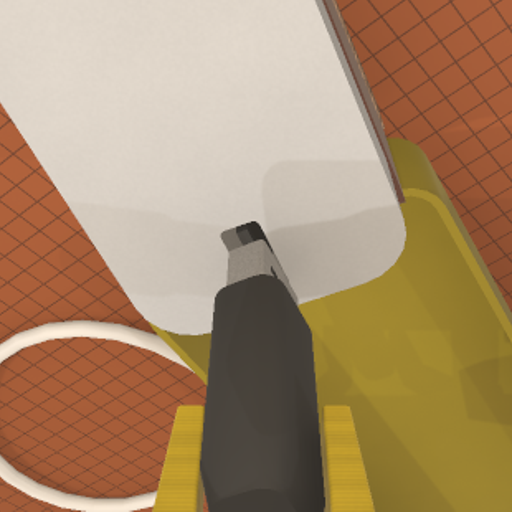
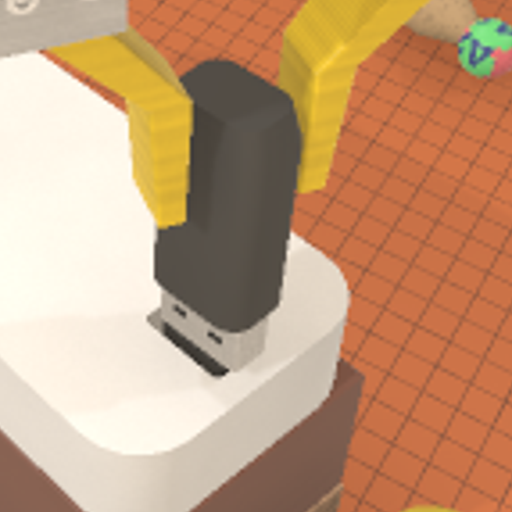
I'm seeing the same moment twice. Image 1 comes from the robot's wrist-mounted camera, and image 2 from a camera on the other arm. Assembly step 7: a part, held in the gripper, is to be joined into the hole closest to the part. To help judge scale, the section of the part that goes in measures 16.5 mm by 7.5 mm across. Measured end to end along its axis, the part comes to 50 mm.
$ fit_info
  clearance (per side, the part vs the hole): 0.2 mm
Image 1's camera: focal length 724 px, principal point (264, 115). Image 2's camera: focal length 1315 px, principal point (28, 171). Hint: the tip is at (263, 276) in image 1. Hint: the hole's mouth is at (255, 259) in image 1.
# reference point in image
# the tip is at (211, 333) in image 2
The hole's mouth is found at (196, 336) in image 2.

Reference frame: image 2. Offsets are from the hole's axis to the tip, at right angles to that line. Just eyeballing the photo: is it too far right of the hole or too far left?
It's too far right.
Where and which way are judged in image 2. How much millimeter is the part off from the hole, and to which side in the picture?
2.3 mm to the right
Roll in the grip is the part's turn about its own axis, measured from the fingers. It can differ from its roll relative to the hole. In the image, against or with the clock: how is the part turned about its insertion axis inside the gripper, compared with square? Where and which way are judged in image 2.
against the clock
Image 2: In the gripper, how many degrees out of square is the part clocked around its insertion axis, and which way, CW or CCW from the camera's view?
25° CCW
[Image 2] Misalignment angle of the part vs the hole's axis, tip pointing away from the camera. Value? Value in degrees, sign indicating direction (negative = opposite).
0
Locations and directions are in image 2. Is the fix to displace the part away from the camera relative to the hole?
Yes
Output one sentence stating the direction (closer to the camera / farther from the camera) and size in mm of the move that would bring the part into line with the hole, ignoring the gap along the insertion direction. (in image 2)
Move it 1.0 mm farther from the camera.
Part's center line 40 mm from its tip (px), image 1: (263, 462)
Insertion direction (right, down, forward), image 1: [0.00, -0.46, 0.89]
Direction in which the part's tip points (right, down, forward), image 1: [0.00, -0.46, 0.89]
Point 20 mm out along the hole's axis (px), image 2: (203, 251)
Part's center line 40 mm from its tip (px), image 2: (228, 147)
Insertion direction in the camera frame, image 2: [0.04, 0.73, 0.68]
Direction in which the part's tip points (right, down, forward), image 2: [0.04, 0.73, 0.68]
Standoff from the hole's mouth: 2.4 mm
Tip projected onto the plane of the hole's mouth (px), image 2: (210, 342)
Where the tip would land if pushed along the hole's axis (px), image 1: (263, 267)
